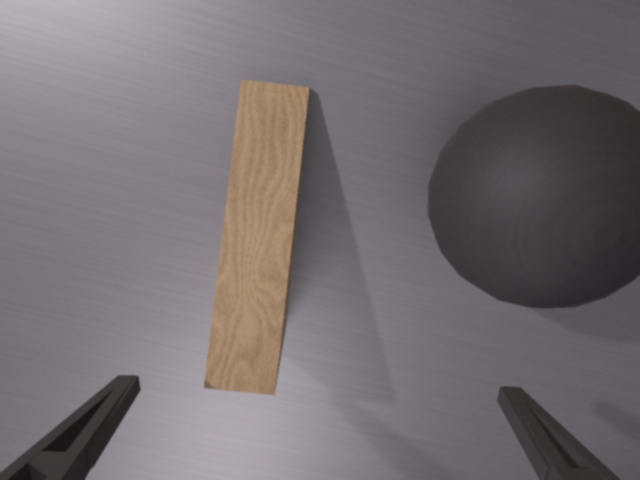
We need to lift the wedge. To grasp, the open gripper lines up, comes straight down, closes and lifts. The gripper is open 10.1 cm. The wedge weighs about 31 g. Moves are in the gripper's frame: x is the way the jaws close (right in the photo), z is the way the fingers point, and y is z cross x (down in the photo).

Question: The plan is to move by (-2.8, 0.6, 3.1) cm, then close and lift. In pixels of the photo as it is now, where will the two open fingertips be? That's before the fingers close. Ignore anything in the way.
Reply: (102, 337) and (384, 345)

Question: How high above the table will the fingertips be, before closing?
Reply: 2.6 cm

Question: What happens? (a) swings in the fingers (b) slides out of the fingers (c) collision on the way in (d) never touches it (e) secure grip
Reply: e

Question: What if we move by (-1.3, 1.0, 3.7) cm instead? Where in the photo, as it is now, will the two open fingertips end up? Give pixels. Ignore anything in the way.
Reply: (150, 337) and (419, 345)

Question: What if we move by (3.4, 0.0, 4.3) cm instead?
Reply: (278, 309) and (544, 317)

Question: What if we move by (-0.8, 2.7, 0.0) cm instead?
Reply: (124, 453) and (456, 463)
